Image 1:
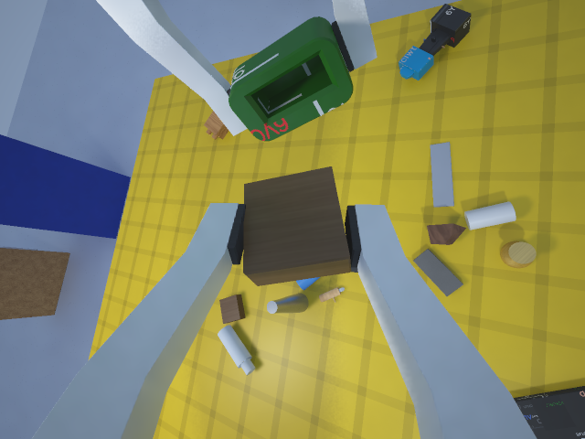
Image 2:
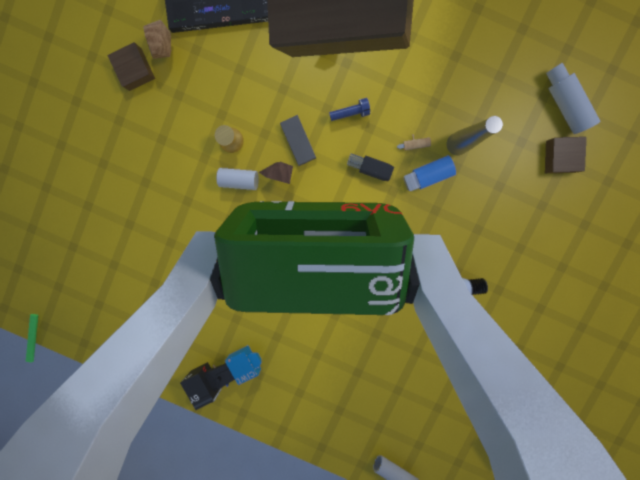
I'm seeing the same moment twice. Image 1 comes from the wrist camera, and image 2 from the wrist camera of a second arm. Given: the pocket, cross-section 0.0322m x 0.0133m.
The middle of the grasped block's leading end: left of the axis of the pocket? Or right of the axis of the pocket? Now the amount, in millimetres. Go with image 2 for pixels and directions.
right, 7.8 mm

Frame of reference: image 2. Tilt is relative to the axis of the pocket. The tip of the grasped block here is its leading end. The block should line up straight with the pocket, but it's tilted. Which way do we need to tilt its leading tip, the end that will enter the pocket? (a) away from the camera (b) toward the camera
a

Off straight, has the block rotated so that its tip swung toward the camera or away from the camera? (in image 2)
Toward the camera

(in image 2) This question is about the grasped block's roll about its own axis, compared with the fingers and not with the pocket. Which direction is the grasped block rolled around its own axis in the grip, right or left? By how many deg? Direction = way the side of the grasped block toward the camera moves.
right, 10°

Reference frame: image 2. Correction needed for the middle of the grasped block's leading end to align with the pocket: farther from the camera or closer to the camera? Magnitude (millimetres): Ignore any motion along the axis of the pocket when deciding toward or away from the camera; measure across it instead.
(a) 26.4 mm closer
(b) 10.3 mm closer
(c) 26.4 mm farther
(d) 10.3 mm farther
b

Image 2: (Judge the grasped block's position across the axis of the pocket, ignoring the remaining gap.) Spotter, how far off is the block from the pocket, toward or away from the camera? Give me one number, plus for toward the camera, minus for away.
-10.3 mm

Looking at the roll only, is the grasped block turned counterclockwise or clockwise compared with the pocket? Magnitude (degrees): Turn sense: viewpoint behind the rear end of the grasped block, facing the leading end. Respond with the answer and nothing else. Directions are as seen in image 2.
clockwise, 18°

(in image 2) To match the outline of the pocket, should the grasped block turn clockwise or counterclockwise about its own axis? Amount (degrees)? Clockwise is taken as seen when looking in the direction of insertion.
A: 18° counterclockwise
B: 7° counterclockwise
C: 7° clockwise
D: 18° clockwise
A

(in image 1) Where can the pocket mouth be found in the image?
(291, 92)

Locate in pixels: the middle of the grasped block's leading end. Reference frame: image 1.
(290, 184)

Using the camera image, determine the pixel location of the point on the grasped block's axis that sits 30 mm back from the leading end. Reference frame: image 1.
(298, 260)

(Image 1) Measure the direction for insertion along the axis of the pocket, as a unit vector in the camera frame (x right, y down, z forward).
[-0.03, -0.80, 0.60]

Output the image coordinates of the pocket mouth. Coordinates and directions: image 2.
(308, 221)

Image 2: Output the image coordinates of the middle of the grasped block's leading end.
(339, 48)

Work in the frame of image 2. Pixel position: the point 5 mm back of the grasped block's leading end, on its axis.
(340, 23)

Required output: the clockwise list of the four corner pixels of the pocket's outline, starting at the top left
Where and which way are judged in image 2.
(254, 212), (366, 213), (371, 232), (243, 231)

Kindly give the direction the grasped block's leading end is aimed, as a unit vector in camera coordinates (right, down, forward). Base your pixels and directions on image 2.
[0.00, 0.94, 0.34]

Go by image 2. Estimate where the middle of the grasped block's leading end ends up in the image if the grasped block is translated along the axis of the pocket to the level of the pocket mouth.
(336, 208)

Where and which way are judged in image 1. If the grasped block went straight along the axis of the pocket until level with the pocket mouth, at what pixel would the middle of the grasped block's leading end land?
(288, 119)

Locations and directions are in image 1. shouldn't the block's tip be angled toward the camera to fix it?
no

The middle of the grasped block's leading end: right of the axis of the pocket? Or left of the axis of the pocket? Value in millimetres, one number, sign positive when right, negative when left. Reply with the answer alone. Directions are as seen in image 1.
-1.6

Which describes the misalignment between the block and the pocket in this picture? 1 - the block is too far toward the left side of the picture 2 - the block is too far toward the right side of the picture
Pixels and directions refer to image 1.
1
